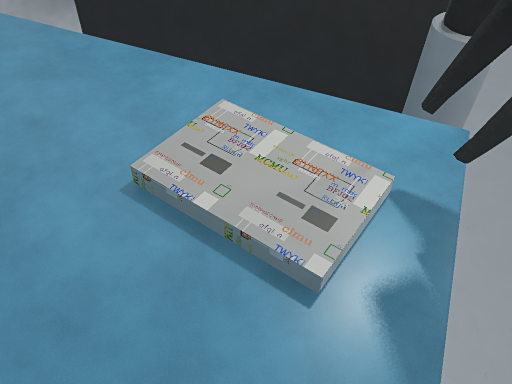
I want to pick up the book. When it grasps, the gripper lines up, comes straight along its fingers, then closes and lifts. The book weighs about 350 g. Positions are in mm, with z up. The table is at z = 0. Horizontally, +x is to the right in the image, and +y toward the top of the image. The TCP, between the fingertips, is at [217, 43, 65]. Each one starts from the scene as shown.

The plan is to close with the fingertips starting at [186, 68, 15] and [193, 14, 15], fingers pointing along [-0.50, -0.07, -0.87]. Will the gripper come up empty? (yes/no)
yes

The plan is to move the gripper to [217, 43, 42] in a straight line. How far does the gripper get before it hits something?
All the way

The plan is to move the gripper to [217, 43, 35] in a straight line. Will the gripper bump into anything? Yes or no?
No

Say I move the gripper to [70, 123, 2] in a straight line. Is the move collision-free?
No
